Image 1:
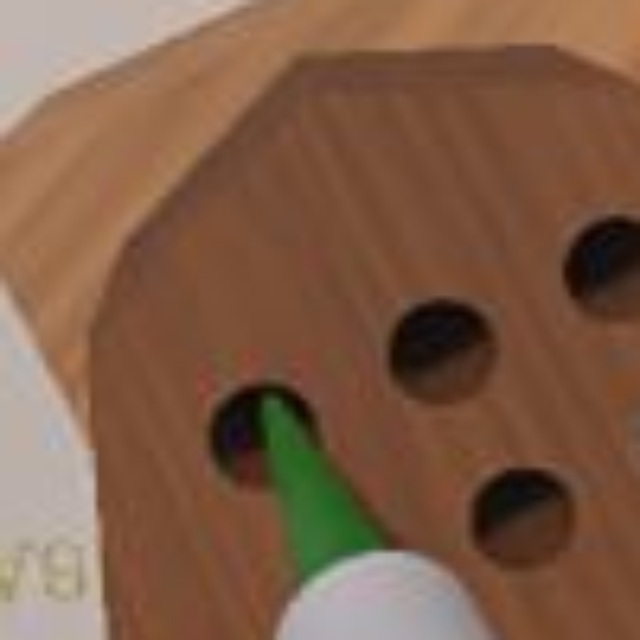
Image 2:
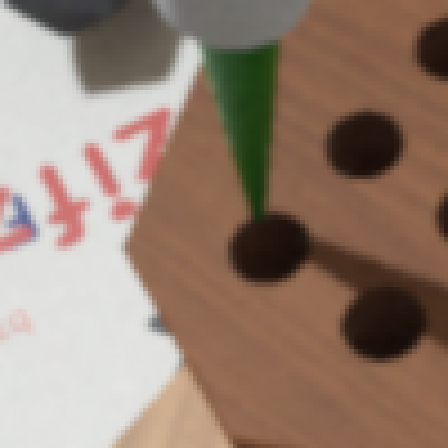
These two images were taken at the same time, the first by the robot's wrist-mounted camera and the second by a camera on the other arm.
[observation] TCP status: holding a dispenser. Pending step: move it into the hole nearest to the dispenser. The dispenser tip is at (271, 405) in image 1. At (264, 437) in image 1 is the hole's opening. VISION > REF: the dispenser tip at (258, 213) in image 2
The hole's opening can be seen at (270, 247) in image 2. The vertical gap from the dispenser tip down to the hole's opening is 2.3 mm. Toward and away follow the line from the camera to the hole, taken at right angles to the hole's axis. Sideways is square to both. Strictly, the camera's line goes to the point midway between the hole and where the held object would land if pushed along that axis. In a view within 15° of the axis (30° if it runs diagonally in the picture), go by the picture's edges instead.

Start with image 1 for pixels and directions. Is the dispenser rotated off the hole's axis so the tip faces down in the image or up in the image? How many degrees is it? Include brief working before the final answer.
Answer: Tip at (271, 405)
30 mm back along its center line: (333, 545)
If it were straight, that would be at (274, 497)
The difference has a component of 53.1 px down in the image
At about 12.84 px/mm, that's 53.1 / 12.84 = 4.1 mm
Its rear end leans asin(4.1 / 30) = 8° that way, so its tip points up in the image
=> 8 degrees up
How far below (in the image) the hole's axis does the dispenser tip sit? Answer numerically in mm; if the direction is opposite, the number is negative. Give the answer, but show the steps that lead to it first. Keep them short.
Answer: Tip at (271, 405), hole at (264, 437)
Gap along the axis ≈ 2.3 mm
Pushed straight in, it lands at (271, 399)
Its miss has a component of 37.5 px up in the image
Scale that way ≈ 10.84 px/mm
Offset = 37.5 / 10.84 = 3.5 mm
=> -3.5
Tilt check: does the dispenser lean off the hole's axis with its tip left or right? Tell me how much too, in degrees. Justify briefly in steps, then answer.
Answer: Tip at (271, 405)
30 mm back along its center line: (333, 545)
If it were straight, that would be at (274, 497)
The difference has a component of 58.0 px right
At about 13.56 px/mm, that's 58.0 / 13.56 = 4.3 mm
Its rear end leans asin(4.3 / 30) = 8° that way, so its tip points left
=> 8 degrees left
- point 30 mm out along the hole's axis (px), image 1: (266, 533)
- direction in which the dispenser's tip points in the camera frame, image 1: [-0.30, -0.29, 0.91]
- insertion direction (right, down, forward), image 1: [-0.16, -0.16, 0.97]
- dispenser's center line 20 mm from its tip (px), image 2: (248, 128)
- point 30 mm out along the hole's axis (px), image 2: (200, 105)
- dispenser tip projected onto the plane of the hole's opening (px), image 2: (263, 223)
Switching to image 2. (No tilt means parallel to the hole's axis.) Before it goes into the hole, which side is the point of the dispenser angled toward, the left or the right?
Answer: It's angled toward the left.
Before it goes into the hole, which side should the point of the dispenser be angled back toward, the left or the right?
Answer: It should be angled back toward the right.
